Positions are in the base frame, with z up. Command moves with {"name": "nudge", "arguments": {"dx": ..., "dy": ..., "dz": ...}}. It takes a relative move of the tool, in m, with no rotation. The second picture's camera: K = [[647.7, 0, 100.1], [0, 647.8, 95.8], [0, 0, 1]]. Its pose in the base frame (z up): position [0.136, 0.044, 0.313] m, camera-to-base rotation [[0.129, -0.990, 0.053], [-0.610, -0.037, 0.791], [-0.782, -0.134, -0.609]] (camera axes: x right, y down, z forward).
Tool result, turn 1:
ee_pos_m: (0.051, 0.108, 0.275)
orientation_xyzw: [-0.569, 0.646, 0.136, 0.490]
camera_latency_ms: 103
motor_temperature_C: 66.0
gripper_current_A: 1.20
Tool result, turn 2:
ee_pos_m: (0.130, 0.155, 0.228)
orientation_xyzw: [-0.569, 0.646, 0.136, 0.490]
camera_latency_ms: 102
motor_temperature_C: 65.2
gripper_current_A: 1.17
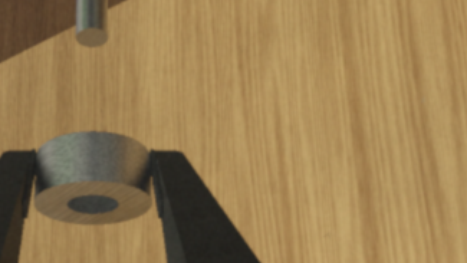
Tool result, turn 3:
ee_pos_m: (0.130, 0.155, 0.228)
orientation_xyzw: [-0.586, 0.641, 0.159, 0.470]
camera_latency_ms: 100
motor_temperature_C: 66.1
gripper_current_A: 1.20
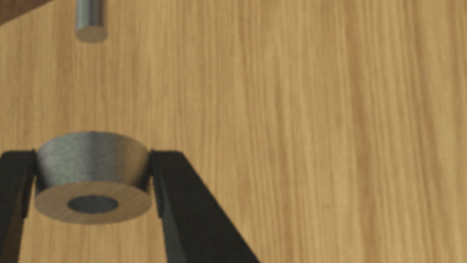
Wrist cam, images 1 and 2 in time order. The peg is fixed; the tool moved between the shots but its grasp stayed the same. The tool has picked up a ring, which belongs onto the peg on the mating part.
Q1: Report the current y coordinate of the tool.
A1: 0.155
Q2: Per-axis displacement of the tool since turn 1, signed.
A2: (0.079, 0.047, -0.047)
